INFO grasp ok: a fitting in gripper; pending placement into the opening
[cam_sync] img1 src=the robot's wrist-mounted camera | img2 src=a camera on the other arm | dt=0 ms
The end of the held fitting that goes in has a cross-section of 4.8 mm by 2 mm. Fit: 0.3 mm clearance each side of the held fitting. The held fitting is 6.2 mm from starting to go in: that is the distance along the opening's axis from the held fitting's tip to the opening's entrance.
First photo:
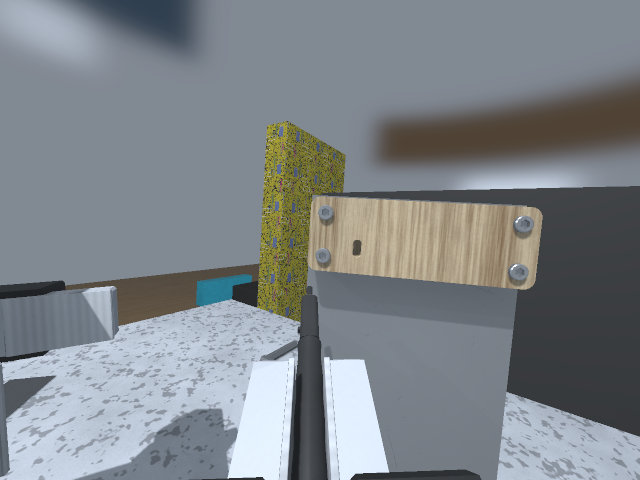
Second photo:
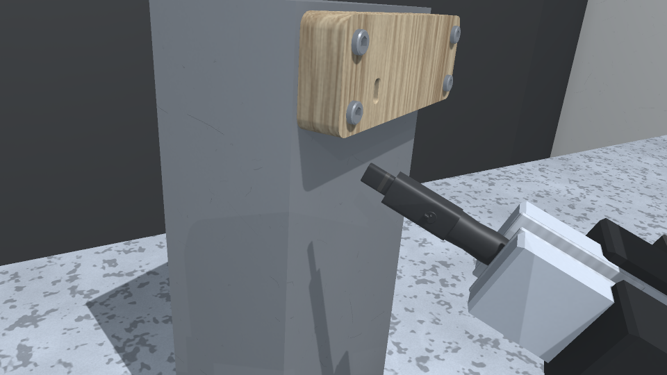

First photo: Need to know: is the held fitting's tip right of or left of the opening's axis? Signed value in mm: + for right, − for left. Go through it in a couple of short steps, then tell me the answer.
Tip at [309, 291], opening at [357, 248]
Gap along the axis ≈ 6.2 mm
Pushed straight in, it lands at [312, 287]
Its miss has a component of 44.1 px left
Scale that way ≈ 2.85 px/mm
Offset = 44.1 / 2.85 = 15.5 mm
So: -15.5

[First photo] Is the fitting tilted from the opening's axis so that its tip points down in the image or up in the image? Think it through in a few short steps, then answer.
Tip at [309, 291]
30 mm back along its center line: [309, 375]
If it were straight, that would be at [282, 326]
The difference has a component of 54.1 px down in the image
At about 4.47 px/mm, that's 54.1 / 4.47 = 12.1 mm
Its tail end leans asin(12.1 / 30) = 24° that way, so its tip points up in the image
So: up

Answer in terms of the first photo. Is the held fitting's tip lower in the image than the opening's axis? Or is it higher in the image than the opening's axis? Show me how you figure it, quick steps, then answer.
Tip at [309, 291], opening at [357, 248]
Gap along the axis ≈ 6.2 mm
Pushed straight in, it lands at [312, 287]
Its miss has a component of 39.9 px down in the image
Scale that way ≈ 2.84 px/mm
Offset = 39.9 / 2.84 = 14.0 mm
So: lower

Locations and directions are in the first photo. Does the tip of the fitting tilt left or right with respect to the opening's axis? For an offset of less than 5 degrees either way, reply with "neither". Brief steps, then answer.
Tip at [309, 291]
30 mm back along its center line: [309, 375]
If it were straight, that would be at [282, 326]
The difference has a component of 23.2 px right
At about 4.45 px/mm, that's 23.2 / 4.45 = 5.2 mm
Its tail end leans asin(5.2 / 30) = 10° that way, so its tip points left
So: left

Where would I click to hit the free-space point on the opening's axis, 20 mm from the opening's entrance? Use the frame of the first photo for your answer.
[356, 254]

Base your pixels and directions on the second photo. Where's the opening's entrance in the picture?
[376, 91]

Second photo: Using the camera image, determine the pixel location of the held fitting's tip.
[365, 171]

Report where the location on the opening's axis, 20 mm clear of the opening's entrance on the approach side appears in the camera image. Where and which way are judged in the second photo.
[458, 104]

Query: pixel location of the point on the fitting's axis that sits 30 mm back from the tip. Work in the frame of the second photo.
[485, 244]

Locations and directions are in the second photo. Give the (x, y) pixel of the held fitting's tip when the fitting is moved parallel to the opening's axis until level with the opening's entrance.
[341, 165]
